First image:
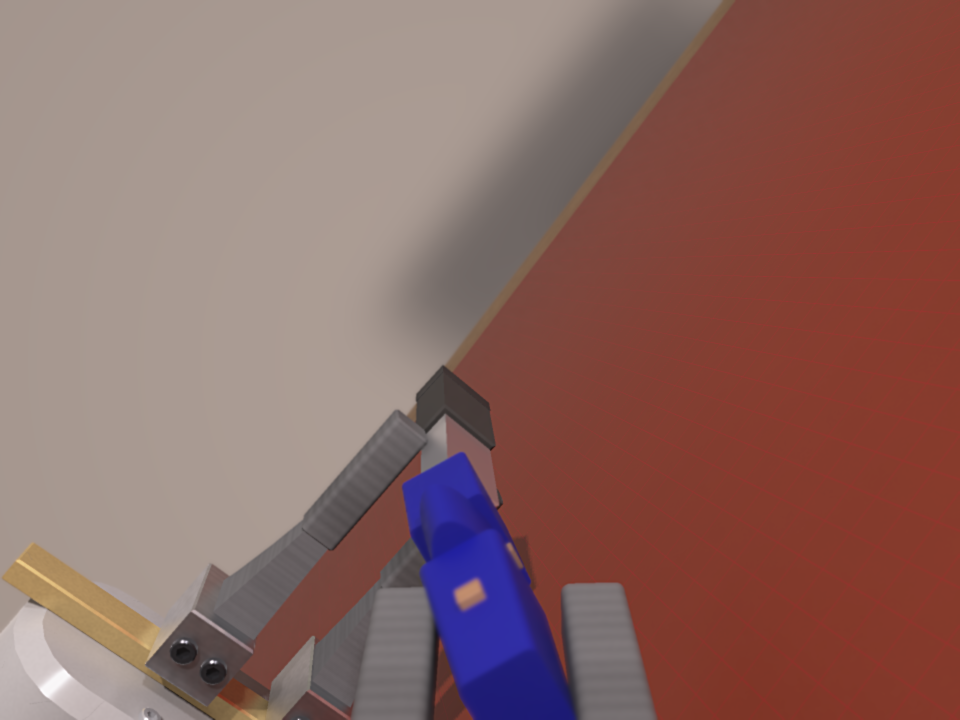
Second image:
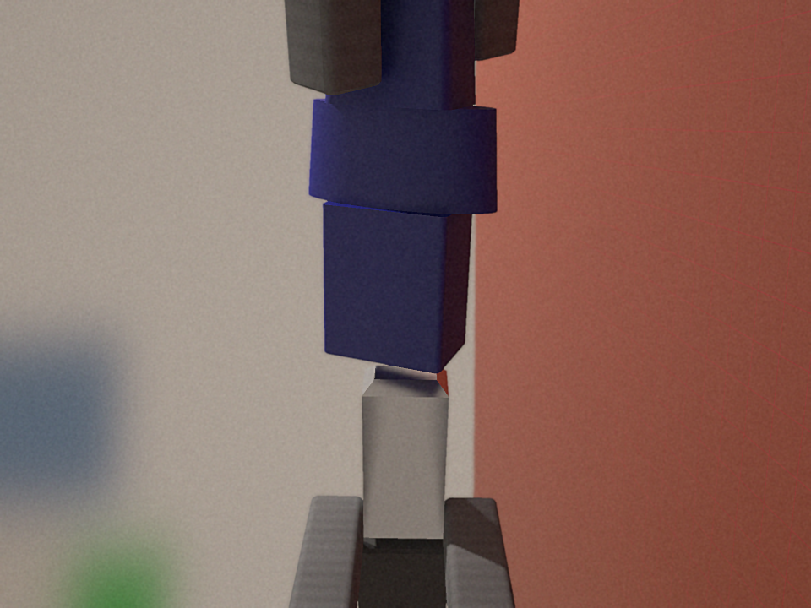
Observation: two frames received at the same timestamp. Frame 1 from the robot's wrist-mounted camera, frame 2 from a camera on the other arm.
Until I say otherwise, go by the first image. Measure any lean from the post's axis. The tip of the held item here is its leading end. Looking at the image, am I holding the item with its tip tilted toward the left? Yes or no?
Yes

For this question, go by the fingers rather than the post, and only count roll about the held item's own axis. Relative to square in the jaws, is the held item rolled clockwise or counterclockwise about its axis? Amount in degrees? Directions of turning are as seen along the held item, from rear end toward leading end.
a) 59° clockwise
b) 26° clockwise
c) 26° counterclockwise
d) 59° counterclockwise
c

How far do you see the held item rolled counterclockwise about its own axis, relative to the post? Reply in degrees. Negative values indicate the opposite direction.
-21

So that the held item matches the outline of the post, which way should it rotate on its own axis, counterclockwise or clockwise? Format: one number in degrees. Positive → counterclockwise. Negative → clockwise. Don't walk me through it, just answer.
21

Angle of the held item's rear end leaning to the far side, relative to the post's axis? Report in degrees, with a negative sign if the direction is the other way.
-5

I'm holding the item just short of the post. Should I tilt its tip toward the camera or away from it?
Toward the camera.

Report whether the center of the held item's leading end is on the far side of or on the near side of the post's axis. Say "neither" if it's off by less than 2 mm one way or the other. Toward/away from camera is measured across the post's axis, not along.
neither

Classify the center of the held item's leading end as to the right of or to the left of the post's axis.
left

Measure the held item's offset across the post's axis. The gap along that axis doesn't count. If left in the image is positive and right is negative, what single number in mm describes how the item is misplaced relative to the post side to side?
+1.1 mm
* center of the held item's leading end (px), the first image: (455, 508)
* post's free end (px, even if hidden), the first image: (460, 503)
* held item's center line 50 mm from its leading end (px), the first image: (496, 633)
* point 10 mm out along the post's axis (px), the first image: (461, 526)
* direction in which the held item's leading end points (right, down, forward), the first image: [-0.14, -0.20, 0.97]
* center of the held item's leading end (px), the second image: (396, 348)
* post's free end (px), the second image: (405, 372)
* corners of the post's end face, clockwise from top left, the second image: (375, 365), (436, 366), (436, 380), (374, 379)
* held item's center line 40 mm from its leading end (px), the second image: (401, 92)
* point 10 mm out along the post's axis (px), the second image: (406, 318)
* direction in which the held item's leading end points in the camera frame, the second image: [-0.03, 0.94, 0.33]
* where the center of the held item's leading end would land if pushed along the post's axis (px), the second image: (395, 372)
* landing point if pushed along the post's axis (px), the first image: (454, 498)

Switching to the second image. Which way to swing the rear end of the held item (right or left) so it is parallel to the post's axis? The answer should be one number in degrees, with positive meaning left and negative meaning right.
1
